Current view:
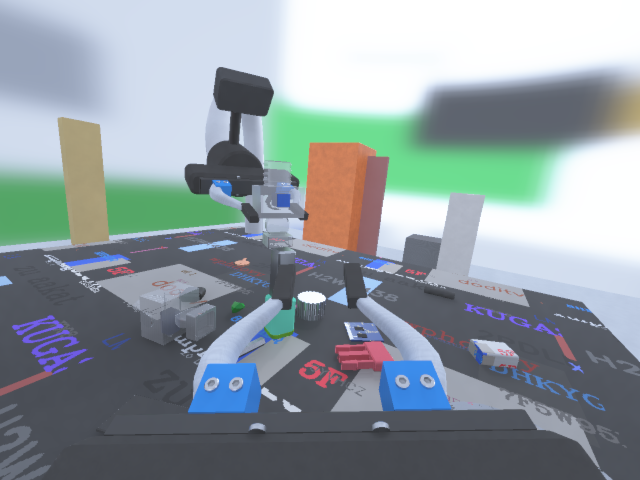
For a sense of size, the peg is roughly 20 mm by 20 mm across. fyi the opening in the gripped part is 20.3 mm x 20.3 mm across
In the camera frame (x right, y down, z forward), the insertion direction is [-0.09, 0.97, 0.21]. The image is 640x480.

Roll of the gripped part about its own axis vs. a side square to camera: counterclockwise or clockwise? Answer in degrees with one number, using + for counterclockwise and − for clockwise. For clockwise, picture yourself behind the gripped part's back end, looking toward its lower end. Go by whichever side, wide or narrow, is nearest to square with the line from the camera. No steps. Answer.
15
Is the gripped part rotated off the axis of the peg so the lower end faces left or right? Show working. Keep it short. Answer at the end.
Lower end at (277, 244)
50 mm back along its center line: (277, 196)
If it were straight, that would be at (279, 196)
The difference has a component of 2.4 px left
At about 1.0 px/mm, that's 2.4 / 1.0 = 2.4 mm
Its back end leans asin(2.4 / 50) = 3° that way, so its lower end points right
Answer: right
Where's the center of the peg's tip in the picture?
(283, 249)
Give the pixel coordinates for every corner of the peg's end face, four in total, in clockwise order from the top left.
(273, 247), (287, 246), (294, 250), (280, 251)
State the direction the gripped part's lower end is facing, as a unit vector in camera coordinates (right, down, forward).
[-0.04, 0.98, 0.21]
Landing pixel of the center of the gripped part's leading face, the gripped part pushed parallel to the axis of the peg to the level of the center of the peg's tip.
(277, 246)
